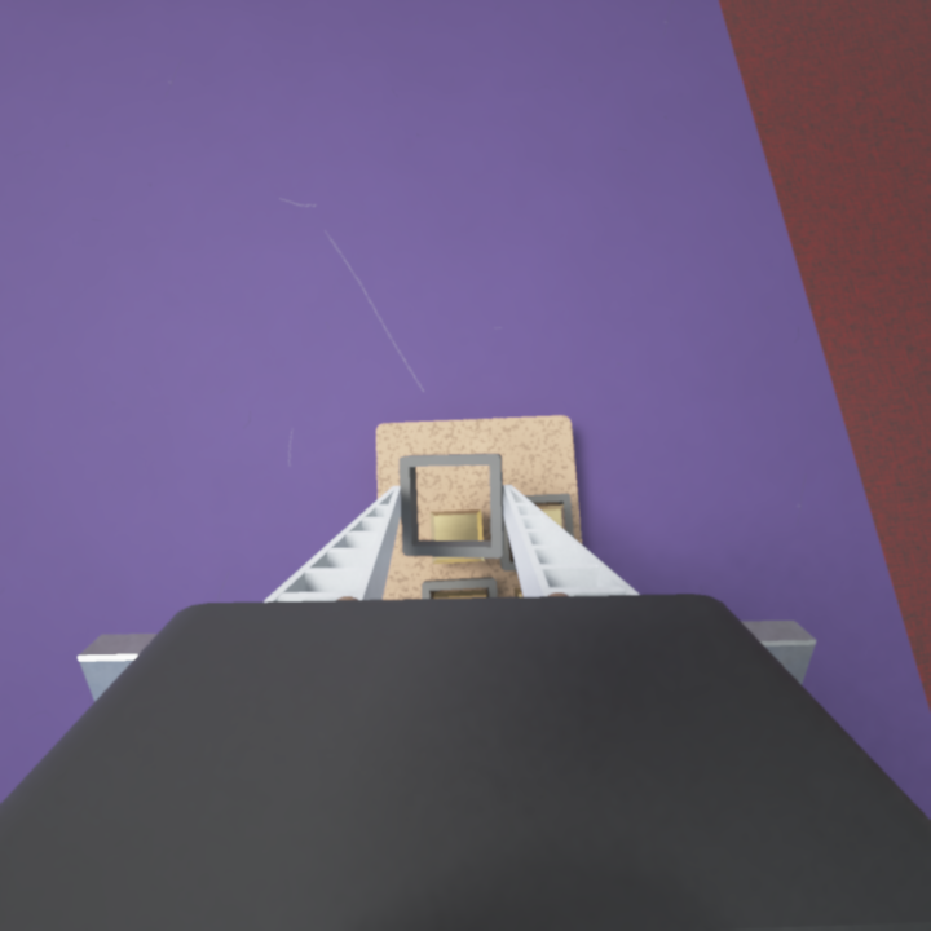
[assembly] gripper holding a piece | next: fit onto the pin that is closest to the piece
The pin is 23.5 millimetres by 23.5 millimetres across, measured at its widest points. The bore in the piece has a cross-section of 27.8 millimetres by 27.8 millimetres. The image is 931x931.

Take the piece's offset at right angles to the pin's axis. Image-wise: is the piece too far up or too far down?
Too far up

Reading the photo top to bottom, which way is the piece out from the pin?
Toward the top

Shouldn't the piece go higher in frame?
No

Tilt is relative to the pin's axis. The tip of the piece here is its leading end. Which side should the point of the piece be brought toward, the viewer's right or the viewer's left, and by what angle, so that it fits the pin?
The viewer's left, 11°

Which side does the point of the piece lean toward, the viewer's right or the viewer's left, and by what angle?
The viewer's right, 11°

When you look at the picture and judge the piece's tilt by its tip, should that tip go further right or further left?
The tip should go further left.

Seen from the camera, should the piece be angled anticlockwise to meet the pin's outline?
Yes

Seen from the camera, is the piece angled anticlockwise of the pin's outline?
No

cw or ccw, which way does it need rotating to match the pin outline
ccw

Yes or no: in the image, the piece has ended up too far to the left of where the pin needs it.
Yes

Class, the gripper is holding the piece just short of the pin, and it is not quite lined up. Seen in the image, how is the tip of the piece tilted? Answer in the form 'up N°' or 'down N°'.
up 12°

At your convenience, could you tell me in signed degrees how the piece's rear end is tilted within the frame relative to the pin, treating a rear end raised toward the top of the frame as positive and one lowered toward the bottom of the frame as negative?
-12°

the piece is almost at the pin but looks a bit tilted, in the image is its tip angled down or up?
its tip is angled up.
